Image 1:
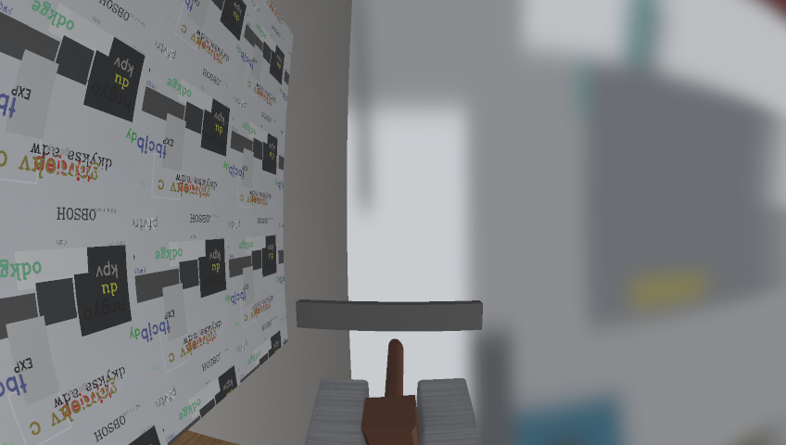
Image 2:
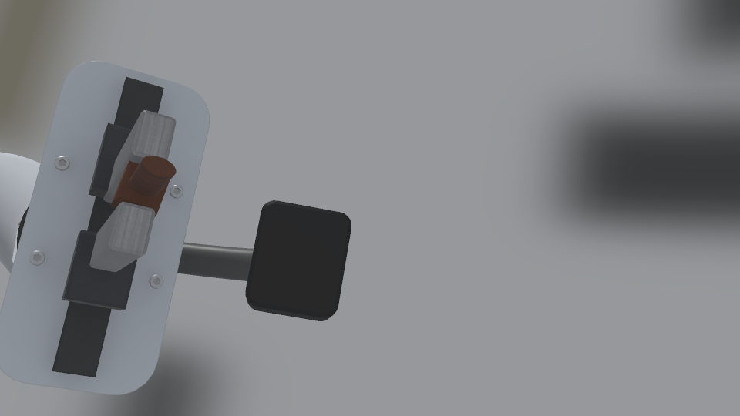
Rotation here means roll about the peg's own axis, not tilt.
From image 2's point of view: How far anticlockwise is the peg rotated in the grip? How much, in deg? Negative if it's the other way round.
-8
